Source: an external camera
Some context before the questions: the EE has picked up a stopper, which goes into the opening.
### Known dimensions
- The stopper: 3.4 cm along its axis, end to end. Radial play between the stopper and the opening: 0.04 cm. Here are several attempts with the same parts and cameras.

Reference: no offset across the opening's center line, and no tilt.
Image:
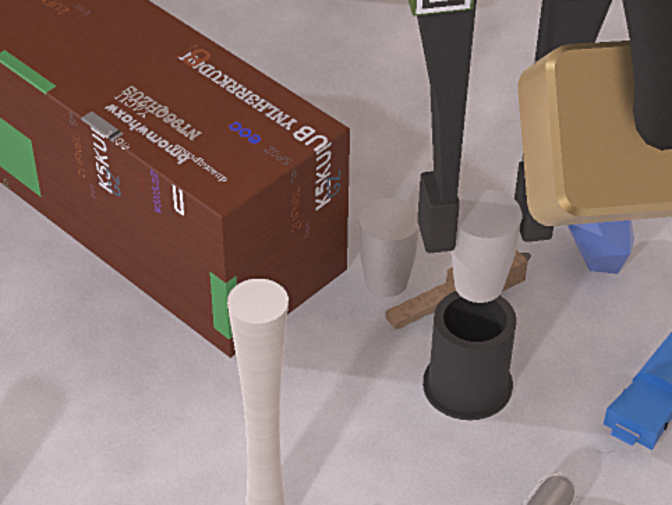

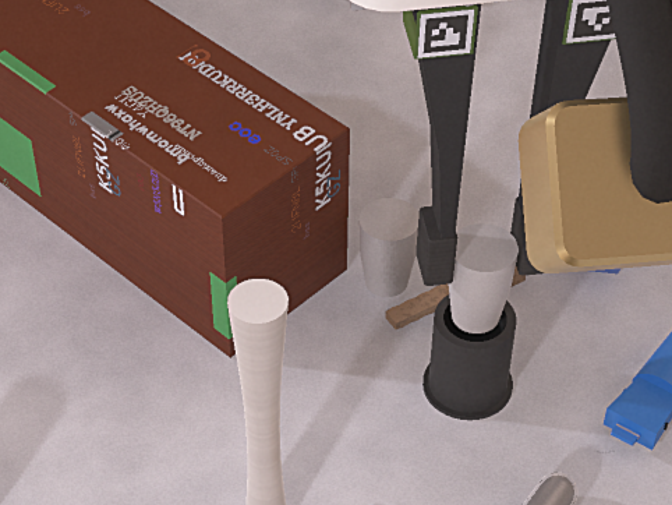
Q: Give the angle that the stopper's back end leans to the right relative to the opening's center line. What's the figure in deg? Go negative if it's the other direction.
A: 0.5
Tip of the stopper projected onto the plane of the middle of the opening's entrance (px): (475, 318)

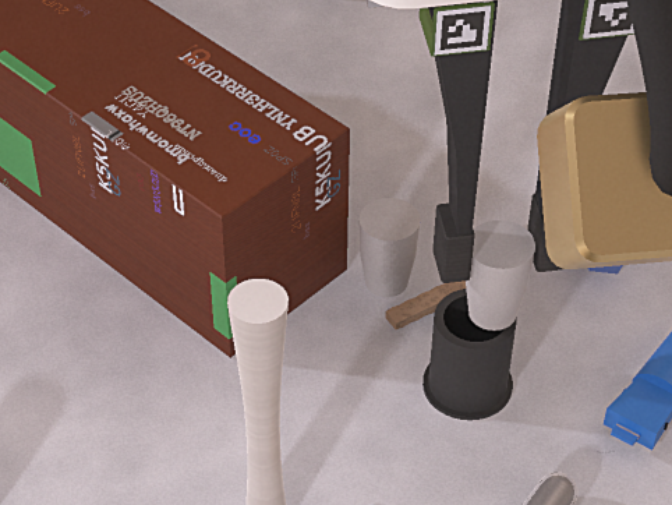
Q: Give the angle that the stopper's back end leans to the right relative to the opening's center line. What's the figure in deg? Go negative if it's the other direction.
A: 0.0
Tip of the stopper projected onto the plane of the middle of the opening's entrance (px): (492, 316)

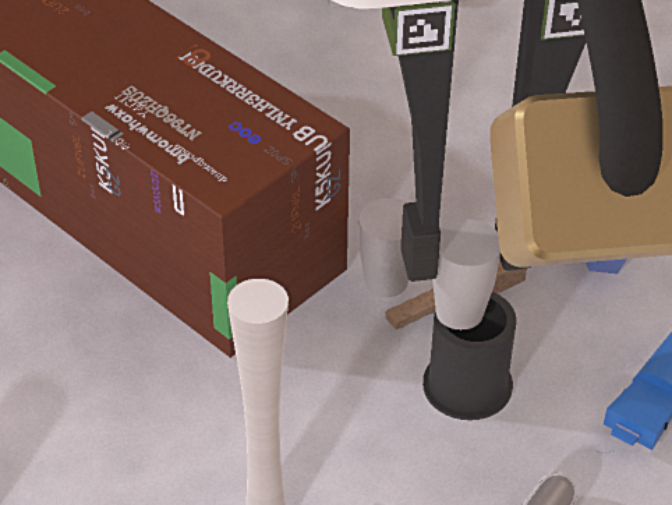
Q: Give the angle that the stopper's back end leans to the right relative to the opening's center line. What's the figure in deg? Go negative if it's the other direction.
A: 0.8
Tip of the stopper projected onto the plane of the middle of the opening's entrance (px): (459, 313)

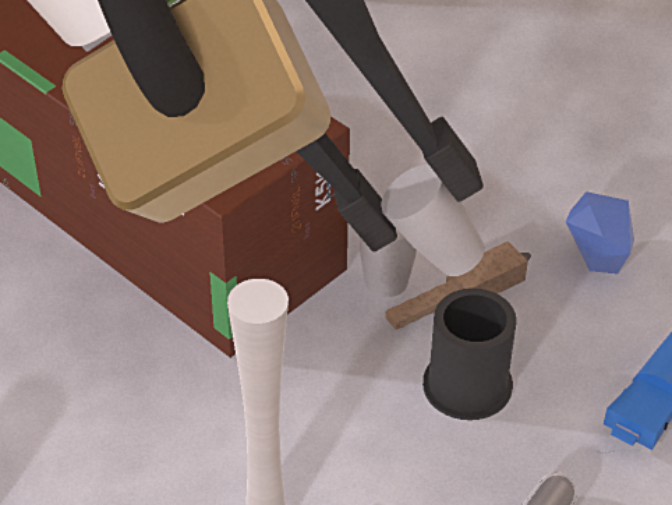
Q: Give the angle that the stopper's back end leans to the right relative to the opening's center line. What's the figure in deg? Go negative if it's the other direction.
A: -33.2
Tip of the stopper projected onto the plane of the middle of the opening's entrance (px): (456, 320)

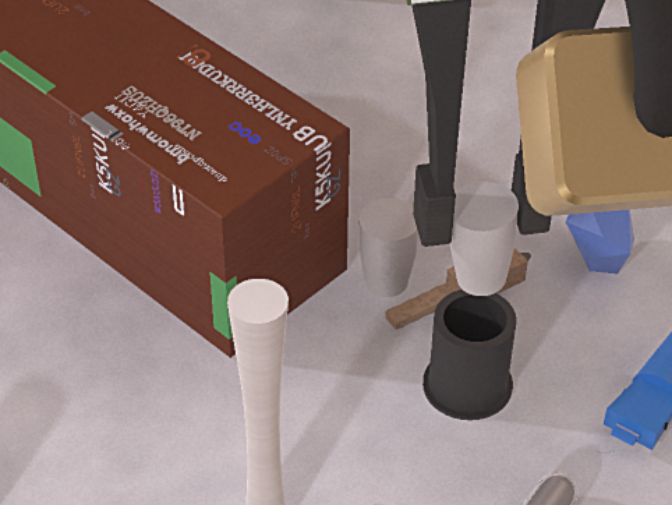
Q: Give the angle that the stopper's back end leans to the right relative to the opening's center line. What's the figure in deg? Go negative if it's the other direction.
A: -3.8
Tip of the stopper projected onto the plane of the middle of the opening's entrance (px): (476, 322)

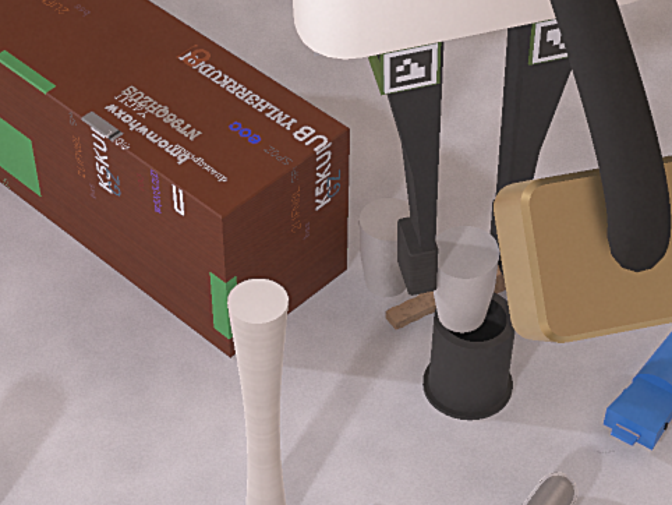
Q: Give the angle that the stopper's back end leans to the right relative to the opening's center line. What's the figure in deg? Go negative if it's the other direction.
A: -1.5
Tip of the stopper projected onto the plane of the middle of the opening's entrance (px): (461, 315)
